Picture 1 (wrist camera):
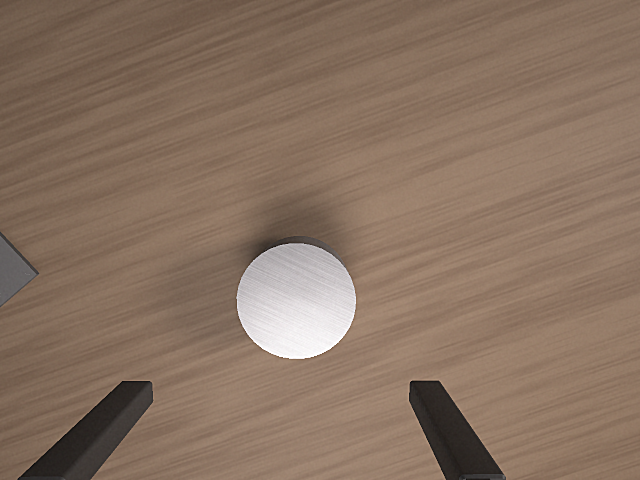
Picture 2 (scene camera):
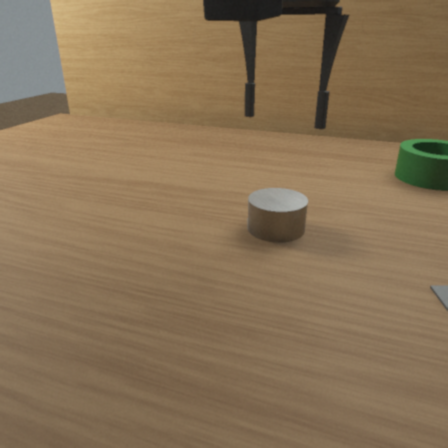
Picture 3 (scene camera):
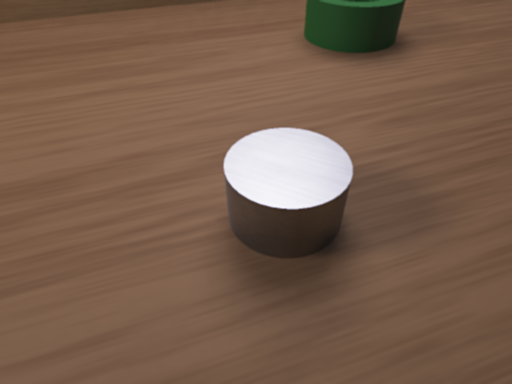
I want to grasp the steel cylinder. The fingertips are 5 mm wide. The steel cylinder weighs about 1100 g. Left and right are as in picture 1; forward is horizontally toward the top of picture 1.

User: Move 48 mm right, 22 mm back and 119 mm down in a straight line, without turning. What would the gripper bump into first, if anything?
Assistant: The steel cylinder
